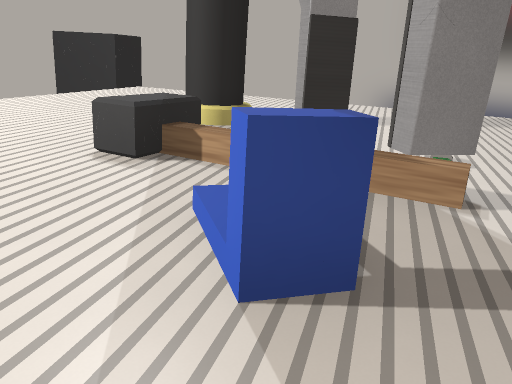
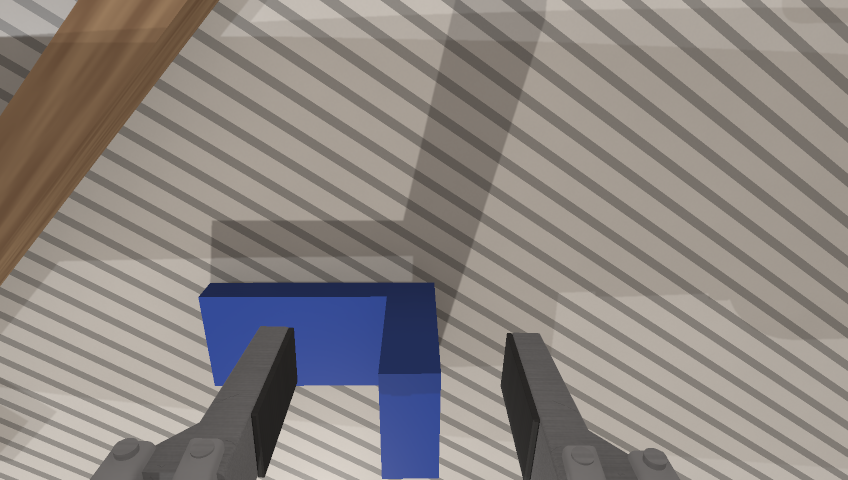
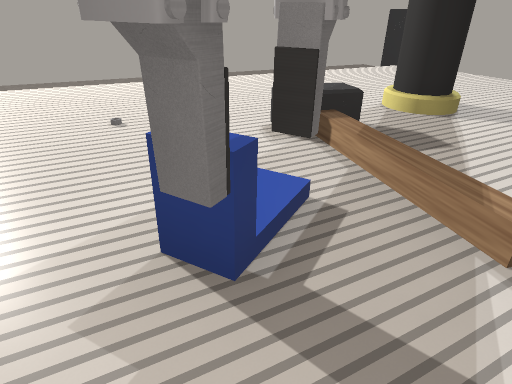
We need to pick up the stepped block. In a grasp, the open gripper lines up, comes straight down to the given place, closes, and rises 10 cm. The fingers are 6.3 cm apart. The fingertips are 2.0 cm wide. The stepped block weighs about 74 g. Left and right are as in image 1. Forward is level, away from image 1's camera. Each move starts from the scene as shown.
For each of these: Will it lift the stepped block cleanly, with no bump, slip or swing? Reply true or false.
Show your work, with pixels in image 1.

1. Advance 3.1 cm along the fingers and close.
Open fingertips: (317, 188) and (401, 251)
Their height above the table: 2.3 cm
Way in: clear.
The fingers overlap it by 3.6 cm from their tips.
Width at the pads: 1.8 cm
Once gripped, the pads press on it head-on.
Weight: about 74 g
Center of mass: (274, 211), 2.7 cm horizontally from the middle of where it's gripped
The pads can hold that.
Answer: true

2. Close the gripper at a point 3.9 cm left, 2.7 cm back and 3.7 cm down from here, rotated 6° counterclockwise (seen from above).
Open fingertips: (210, 219) and (280, 312)
Their height above the table: 1.8 cm
Way in: clear.
The fingers overlap it by 4.2 cm from their tips.
Width at the pads: 1.9 cm
Once gripped, the pads press on it head-on.
Weight: about 74 g
Center of mass: (274, 211), 2.8 cm horizontally from the middle of where it's gripped
The pads can hold that.
Answer: true

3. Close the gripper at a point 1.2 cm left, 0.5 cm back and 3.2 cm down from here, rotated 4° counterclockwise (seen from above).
Open fingertips: (285, 194) and (370, 261)
Their height above the table: 2.2 cm
Way in: clear.
The fingers overlap it by 3.8 cm from their tips.
Width at the pads: 1.8 cm
Once gripped, the pads press on it head-on.
Weight: about 74 g
Center of mass: (274, 211), 2.3 cm horizontally from the middle of where it's gripped
The pads can hold that.
Answer: true

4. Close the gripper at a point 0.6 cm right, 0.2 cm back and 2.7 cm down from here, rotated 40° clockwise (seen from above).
Open fingertips: (348, 235) and (386, 185)
Their height above the table: 2.8 cm
Way in: clear.
The fingers overlap it by 3.2 cm from their tips.
They meet a corner or a slope.
That's too steep for friction to hold.
Answer: false

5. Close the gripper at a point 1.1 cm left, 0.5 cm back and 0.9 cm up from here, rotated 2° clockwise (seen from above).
Open fingertips: (303, 90) and (383, 111)
Their height above the table: 6.4 cm
Way in: clear.
Between the pads: nothing. They close 0.4 cm short of it.
Answer: false

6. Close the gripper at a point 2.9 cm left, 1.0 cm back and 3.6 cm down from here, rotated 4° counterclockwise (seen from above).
Open fingertips: (242, 203) and (311, 277)
Their height above the table: 1.9 cm
Way in: clear.
The fingers overlap it by 4.1 cm from their tips.
Width at the pads: 1.8 cm
Once gripped, the pads press on it head-on.
Weight: about 74 g
Center of mass: (274, 211), 2.1 cm horizontally from the middle of where it's gripped
The pads can hold that.
Answer: true
